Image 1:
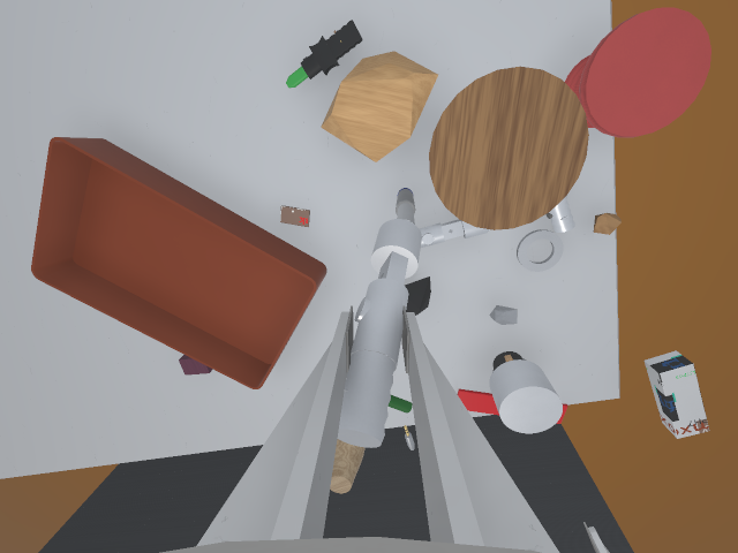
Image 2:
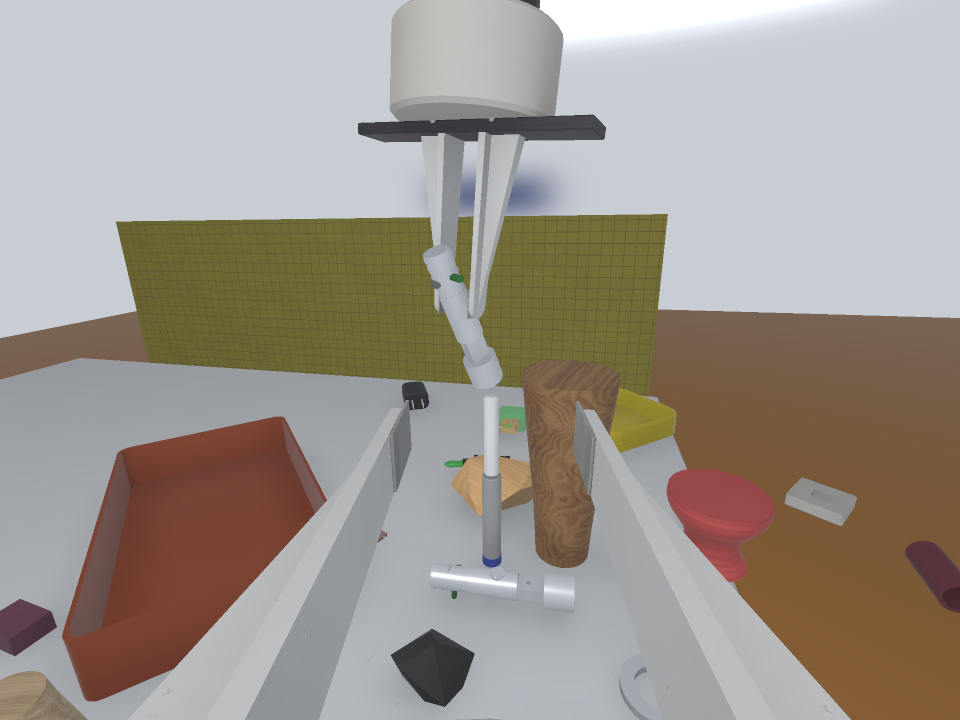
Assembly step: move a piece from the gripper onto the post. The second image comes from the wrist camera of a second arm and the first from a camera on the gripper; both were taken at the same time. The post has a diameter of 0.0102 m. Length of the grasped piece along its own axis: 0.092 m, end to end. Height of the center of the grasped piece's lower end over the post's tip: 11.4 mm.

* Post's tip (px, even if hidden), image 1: (405, 230)
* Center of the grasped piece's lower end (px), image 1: (399, 236)
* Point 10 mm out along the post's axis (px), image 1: (405, 235)
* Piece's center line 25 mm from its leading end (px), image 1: (391, 273)
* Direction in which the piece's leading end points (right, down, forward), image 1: [0.20, -0.72, 0.66]
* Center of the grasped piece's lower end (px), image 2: (487, 378)
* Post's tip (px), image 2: (491, 395)
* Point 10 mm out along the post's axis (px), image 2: (491, 381)
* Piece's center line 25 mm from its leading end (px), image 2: (475, 348)
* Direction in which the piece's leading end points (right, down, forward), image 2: [0.31, 0.76, 0.57]
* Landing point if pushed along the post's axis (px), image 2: (487, 394)
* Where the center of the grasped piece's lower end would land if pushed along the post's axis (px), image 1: (400, 230)

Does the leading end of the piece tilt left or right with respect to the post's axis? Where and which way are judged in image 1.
Right

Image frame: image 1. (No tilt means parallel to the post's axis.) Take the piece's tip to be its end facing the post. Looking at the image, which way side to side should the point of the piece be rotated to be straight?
Left

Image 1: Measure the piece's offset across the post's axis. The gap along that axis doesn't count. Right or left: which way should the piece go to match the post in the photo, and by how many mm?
Right, 2.7 mm

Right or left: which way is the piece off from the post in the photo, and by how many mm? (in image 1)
Left, 2.7 mm

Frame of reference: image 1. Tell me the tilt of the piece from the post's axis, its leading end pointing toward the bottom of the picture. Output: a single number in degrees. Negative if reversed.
-26

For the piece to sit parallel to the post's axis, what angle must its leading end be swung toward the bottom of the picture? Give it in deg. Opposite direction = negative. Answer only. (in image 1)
26
